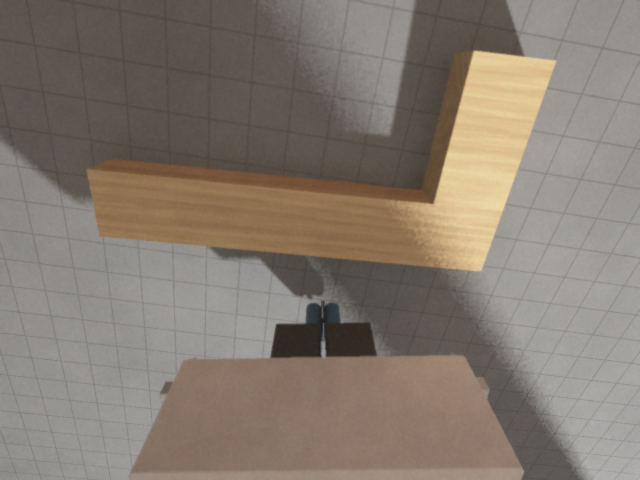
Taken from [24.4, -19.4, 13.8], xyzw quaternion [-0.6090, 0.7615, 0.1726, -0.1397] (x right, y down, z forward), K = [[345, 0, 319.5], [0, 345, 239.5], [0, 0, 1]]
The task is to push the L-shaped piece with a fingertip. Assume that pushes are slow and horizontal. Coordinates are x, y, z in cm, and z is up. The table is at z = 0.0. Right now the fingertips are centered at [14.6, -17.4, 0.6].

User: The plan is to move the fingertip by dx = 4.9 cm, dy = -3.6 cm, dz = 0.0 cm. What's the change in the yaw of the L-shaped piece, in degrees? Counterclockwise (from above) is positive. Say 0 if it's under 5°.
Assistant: 17

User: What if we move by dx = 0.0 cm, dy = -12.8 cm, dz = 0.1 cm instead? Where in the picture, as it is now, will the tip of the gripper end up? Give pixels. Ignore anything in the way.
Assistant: [612, 258]

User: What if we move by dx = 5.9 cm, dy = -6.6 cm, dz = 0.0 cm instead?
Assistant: [457, 156]

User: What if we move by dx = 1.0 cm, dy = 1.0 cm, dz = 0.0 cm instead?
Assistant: [296, 297]
